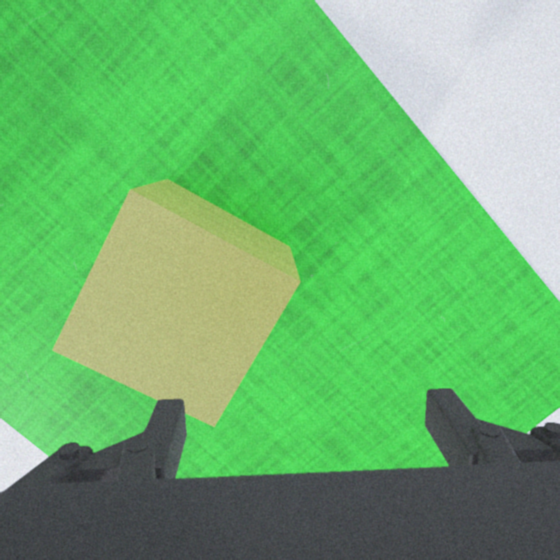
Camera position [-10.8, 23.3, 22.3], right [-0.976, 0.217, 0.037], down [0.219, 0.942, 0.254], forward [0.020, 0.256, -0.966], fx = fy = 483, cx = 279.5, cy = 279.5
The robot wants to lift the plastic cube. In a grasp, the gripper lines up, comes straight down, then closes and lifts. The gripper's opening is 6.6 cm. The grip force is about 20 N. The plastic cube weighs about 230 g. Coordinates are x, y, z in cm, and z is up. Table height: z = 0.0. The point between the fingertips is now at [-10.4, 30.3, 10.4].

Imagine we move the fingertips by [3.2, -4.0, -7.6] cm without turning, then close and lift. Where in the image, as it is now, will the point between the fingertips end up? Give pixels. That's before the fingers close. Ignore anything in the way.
[193, 246]

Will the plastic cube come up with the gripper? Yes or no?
No

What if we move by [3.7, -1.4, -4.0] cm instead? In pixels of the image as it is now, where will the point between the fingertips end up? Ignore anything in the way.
[183, 339]

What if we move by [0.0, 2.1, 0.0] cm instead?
[321, 476]
